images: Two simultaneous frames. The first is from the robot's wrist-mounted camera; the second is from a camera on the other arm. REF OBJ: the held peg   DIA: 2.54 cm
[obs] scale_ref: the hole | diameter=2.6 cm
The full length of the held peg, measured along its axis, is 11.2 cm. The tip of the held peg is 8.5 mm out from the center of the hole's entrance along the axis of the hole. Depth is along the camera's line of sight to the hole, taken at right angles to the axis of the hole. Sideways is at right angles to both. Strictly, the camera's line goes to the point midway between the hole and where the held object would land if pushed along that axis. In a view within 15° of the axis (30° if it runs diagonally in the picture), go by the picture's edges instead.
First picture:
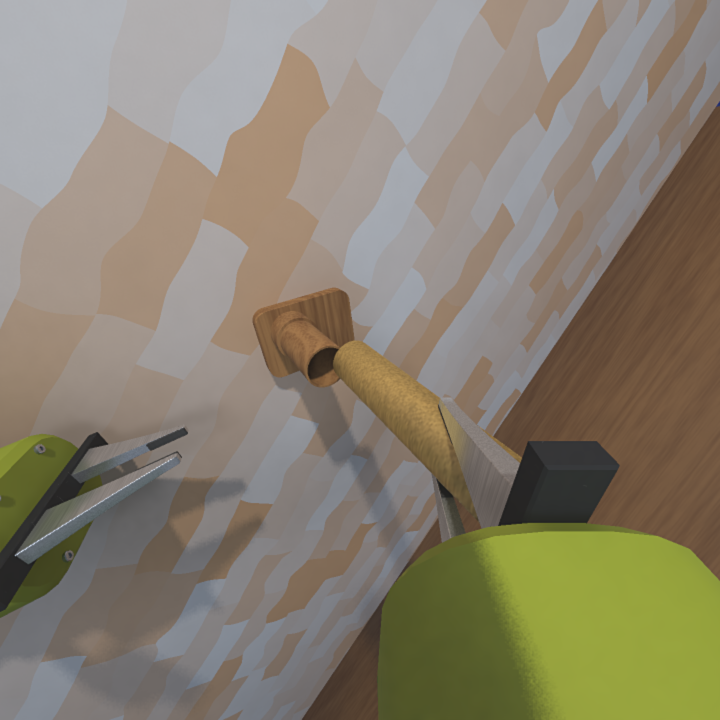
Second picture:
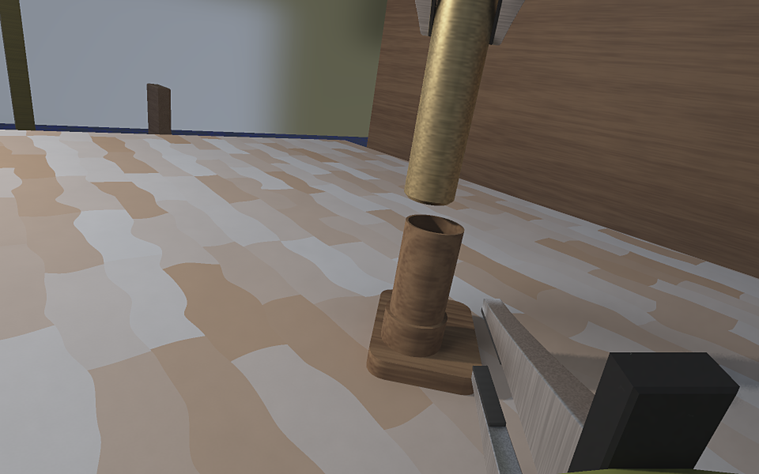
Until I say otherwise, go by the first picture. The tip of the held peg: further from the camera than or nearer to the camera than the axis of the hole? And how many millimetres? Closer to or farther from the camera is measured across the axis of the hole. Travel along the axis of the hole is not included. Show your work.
The first picture: tip at [350, 359], hole at [327, 367]
The second picture: tip at [428, 198], hole at [434, 224]
Let g be the gap along the axis, d the offset away from the first picture's camera, and s the offset downward in the first picture
s ≈ -13.2 mm
In the first picture it looks 6.5 mm out along the axis: 0.6 g + 0.8 d + 0.05 s = 6.5
In the second picture it looks 11.7 mm out along the axis: 0.96 g + 0.17 d - 0.24 s = 11.7
Solving: g = 8.4 mm, d = 2.6 mm
Answer: Further, 2.6 mm
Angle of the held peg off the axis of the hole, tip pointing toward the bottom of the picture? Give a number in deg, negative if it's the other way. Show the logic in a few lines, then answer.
Tip at [350, 359]
50 mm back along its center line: [400, 402]
If it were straight, that would be at [402, 402]
The difference has a component of 1.5 px toward the bottom of the picture
At about 2.12 px/mm, that's 1.5 / 2.12 = 0.7 mm
Its tail end leans asin(0.7 / 50) = 1° that way, so its tip points toward the top of the picture
Answer: -1
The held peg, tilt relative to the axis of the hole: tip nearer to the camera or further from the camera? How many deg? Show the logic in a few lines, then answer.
Tip at [350, 359]
50 mm back along its center line: [400, 402]
If it were straight, that would be at [402, 402]
The difference has a component of 0.8 px nearer to the camera
At about 1.33 px/mm, that's 0.8 / 1.33 = 0.6 mm
Its tail end leans asin(0.6 / 50) = 1° that way, so its tip points further from the camera
Answer: Further, 1°
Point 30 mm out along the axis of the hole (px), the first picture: [351, 390]
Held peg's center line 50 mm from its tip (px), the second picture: [448, 94]
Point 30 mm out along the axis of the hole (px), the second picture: [447, 162]
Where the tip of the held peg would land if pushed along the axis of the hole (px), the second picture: [425, 214]
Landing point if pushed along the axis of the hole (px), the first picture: [344, 353]
